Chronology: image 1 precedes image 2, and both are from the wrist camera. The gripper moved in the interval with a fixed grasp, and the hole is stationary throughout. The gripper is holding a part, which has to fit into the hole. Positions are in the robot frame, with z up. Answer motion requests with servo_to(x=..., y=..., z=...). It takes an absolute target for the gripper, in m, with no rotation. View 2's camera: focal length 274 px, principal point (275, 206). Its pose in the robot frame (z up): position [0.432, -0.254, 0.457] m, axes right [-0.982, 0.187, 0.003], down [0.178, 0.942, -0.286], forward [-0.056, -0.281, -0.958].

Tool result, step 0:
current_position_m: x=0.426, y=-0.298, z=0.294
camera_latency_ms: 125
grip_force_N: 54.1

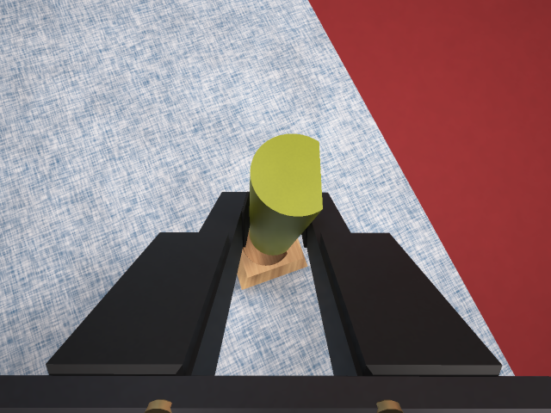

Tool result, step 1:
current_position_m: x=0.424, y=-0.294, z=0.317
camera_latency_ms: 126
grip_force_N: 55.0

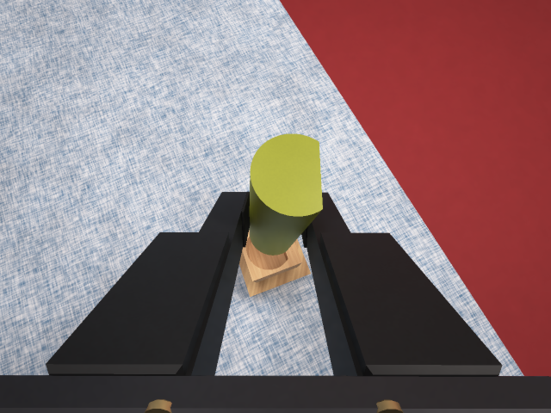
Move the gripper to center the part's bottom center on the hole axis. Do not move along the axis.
servo_to(x=0.428, y=-0.290, z=0.317)
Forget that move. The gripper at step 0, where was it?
x=0.426, y=-0.298, z=0.294
